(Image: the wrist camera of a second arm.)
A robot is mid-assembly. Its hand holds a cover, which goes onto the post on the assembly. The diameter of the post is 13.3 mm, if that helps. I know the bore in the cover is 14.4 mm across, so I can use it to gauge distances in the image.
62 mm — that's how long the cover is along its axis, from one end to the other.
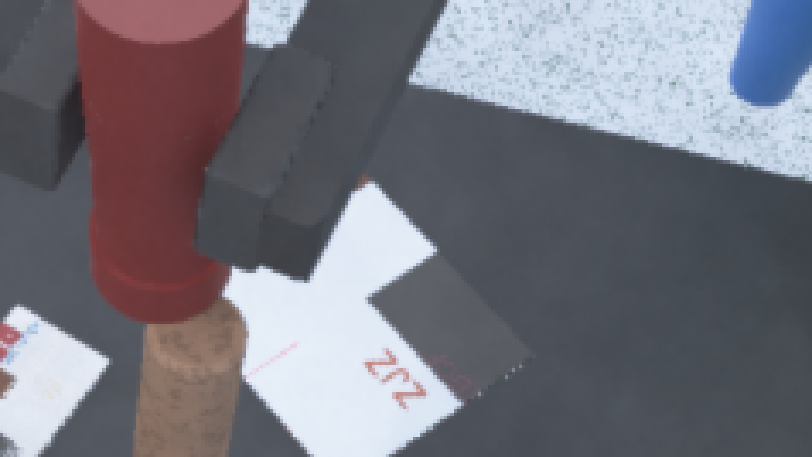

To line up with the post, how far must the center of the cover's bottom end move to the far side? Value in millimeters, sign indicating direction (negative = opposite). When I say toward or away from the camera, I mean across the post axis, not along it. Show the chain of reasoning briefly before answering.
Leading end at [161, 261], post at [197, 328]
Gap along the axis ≈ 6.5 mm
Pushed straight on, it lands at [158, 287]
Its miss has a component of 35.4 px to the far side
Scale that way ≈ 6.67 px/mm
Offset = 35.4 / 6.67 = 5.3 mm
Final answer: -5.3
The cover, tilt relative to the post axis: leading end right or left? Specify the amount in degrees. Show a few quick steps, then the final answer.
Leading end at [161, 261]
50 mm back along its center line: [161, 36]
If it were straight, that would be at [188, 13]
The difference has a component of 24.0 px left
At about 9.41 px/mm, that's 24.0 / 9.41 = 2.6 mm
Its tail end leans asin(2.6 / 50) = 3° that way, so its leading end points right
Final answer: right, 3°
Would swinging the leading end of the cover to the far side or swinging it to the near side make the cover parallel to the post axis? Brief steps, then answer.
If it were straight, the cover would be seen about 32° from end-on
It's seen about 28° from end-on
Its tail end leans 32 - 28 = 4° to the near side, so its leading end points to the far side
Final answer: near side
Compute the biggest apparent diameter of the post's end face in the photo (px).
86 px
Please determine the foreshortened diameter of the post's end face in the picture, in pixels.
74 px
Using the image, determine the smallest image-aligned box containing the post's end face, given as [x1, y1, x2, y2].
[155, 291, 240, 365]
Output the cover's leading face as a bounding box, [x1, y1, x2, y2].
[90, 199, 232, 325]
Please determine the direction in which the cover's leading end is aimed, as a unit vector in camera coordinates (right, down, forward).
[0.03, 0.38, 0.92]
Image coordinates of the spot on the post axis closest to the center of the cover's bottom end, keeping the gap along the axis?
[201, 302]
